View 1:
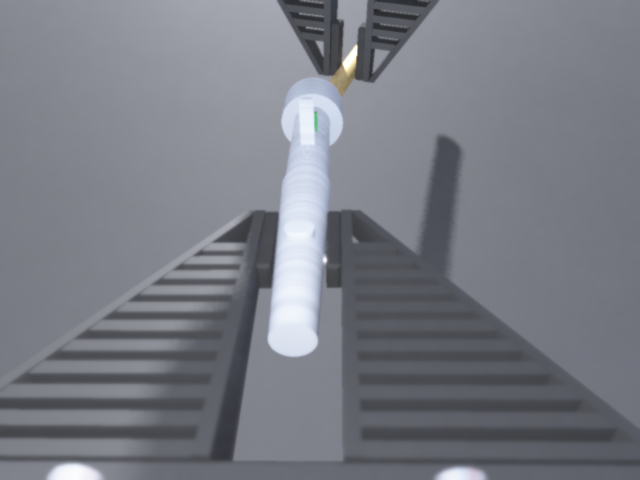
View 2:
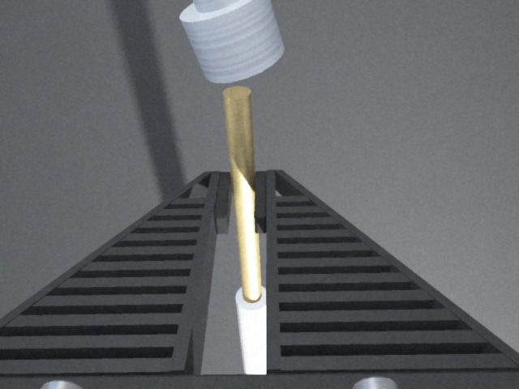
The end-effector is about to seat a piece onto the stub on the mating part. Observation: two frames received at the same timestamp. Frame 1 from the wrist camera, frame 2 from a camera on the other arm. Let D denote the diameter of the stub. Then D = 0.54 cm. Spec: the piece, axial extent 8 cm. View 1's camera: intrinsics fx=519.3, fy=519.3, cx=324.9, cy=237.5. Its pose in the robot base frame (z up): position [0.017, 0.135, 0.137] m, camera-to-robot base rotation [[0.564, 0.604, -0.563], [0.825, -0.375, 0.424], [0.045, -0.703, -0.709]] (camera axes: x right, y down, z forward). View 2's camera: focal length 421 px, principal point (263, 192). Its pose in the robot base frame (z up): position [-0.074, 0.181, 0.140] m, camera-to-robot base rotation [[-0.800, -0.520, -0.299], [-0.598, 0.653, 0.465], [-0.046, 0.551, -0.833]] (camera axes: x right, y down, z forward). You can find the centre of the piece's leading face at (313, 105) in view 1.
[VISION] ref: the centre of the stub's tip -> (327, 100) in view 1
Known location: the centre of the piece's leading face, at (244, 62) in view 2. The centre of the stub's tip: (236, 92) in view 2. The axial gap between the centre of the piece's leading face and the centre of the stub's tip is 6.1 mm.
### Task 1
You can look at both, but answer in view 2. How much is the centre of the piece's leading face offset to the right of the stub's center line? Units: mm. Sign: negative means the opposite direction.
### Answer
+1.8

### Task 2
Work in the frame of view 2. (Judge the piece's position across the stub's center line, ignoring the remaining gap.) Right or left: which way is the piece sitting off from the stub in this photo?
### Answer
right

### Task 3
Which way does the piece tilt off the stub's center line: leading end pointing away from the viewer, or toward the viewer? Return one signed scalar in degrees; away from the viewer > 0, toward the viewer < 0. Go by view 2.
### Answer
+1

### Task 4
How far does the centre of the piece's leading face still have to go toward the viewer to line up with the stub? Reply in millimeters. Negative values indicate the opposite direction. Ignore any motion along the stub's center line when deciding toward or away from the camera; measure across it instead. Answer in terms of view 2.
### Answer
-1.1

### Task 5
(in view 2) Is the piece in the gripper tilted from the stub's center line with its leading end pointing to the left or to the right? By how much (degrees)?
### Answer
right, 16°

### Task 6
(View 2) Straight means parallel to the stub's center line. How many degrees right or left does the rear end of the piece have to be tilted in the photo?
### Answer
16° right.
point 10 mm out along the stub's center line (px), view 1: (315, 116)
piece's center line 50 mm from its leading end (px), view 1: (303, 215)
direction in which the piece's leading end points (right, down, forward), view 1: [0.02, -0.61, 0.79]
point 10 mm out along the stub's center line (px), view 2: (232, 38)
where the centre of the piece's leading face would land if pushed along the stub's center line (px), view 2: (246, 94)
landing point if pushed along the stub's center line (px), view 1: (320, 95)

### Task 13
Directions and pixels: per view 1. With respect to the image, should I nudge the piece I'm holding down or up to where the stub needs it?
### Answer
down
